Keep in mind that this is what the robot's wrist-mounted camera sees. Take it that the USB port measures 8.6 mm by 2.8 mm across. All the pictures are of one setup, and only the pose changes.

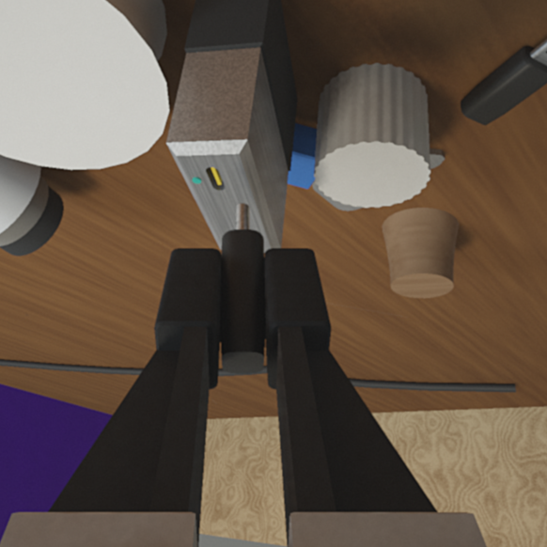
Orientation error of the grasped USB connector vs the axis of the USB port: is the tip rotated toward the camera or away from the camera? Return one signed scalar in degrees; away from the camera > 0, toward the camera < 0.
5

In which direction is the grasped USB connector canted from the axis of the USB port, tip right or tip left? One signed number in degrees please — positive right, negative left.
-6

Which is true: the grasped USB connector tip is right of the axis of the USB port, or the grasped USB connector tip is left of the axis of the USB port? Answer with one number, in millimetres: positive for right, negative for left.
7

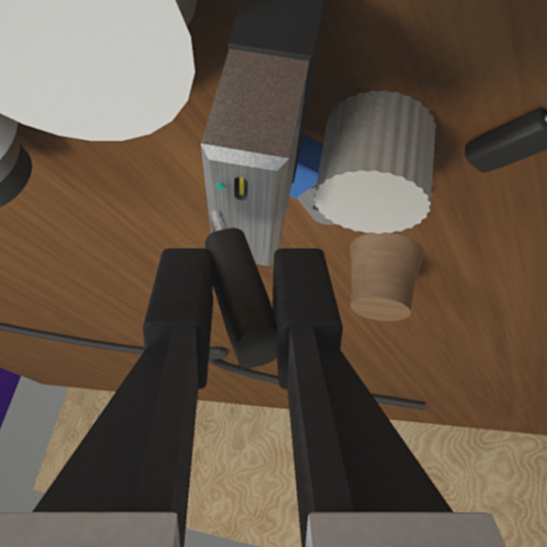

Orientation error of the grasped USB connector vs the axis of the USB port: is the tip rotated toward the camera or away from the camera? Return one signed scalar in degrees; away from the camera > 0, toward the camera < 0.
21

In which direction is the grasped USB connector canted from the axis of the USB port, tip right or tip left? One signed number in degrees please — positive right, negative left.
-23

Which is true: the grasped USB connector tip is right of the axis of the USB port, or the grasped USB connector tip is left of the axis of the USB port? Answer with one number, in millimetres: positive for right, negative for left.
-3

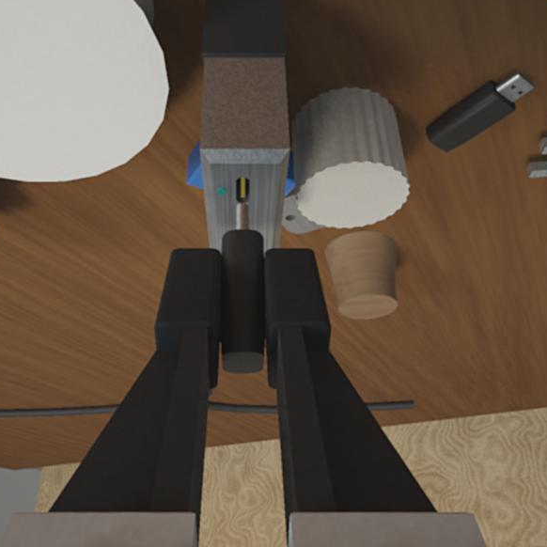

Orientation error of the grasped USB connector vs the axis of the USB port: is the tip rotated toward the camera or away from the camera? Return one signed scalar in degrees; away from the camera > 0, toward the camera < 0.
0

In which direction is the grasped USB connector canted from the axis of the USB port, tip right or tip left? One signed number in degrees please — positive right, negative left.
0

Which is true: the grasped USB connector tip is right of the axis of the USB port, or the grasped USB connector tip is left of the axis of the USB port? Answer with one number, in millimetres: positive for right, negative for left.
0

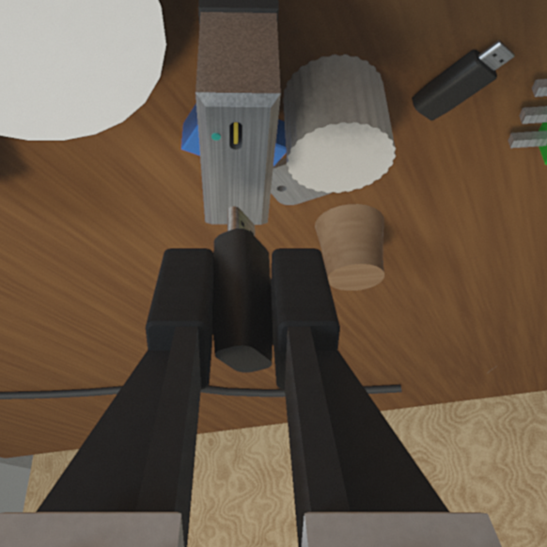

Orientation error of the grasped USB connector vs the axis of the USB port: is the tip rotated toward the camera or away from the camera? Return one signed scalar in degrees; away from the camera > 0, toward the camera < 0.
4

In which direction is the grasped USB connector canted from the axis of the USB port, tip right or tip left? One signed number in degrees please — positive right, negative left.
-1

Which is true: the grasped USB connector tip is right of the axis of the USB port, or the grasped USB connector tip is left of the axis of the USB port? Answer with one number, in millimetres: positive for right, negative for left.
1
